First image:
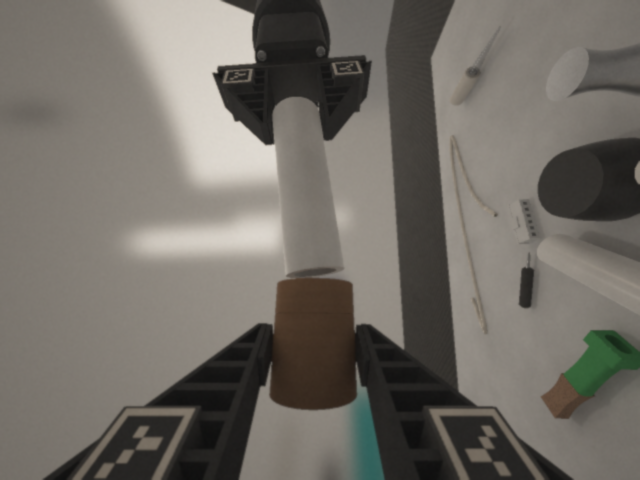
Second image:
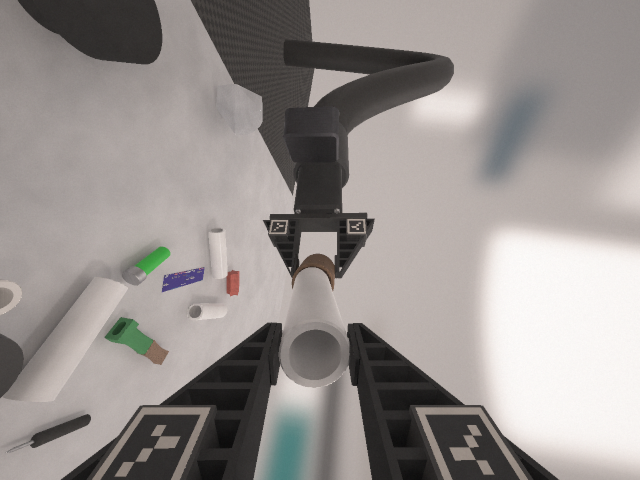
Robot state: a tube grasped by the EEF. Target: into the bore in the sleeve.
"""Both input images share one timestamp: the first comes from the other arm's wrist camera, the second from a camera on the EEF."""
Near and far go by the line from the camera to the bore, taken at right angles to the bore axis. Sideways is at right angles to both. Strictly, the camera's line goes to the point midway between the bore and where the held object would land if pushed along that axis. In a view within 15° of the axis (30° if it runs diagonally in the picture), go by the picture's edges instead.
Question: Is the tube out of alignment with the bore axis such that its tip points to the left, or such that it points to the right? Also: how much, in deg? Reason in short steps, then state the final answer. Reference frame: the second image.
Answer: Tip at [311, 284]
50 mm back along its center line: [313, 314]
If it were straight, that would be at [299, 317]
The difference has a component of 12.2 px to the right
At about 2.09 px/mm, that's 12.2 / 2.09 = 5.8 mm
Its tail end leans asin(5.8 / 50) = 7° that way, so its tip points to the left
Final answer: Left, 7 degrees

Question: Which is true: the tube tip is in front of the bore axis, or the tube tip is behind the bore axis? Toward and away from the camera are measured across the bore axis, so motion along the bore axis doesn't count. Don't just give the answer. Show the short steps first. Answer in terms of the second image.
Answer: The second image: tip at [311, 284], bore at [312, 284]
The first image: tip at [315, 272], bore at [315, 283]
Let g be the gap along the axis, d the offset away from the second image's camera, and s the offset to the right in the second image
s ≈ -0.5 mm
In the second image it looks 0.2 mm out along the axis: 0.33 g + 0.94 d = 0.2
In the first image it looks 4.5 mm out along the axis: 0.99 g - 0.13 d - 0.05 s = 4.5
Solving: g = 4.3 mm, d = -1.3 mm
Final answer: In front

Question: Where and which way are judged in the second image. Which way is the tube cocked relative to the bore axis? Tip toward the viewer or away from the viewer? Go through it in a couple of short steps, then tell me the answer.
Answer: Tip at [311, 284]
50 mm back along its center line: [313, 314]
If it were straight, that would be at [299, 317]
The difference has a component of 7.6 px toward the viewer
At about 1.96 px/mm, that's 7.6 / 1.96 = 3.9 mm
Its tail end leans asin(3.9 / 50) = 4° that way, so its tip points away from the viewer
Final answer: Away

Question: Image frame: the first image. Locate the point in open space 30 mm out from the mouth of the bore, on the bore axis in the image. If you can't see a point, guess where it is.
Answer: [316, 217]

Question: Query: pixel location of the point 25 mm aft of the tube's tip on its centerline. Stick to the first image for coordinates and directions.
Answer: [308, 217]

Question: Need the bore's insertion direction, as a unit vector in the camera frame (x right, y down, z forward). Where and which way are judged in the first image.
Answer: [-0.01, 0.95, -0.33]

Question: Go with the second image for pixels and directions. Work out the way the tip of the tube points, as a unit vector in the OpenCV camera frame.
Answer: [-0.05, -0.09, 0.99]

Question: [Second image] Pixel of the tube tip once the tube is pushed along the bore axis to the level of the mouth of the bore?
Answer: [312, 282]

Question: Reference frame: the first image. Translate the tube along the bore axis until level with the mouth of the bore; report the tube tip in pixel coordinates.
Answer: [315, 283]

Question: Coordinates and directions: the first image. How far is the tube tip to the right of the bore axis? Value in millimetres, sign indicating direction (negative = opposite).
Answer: 0.0
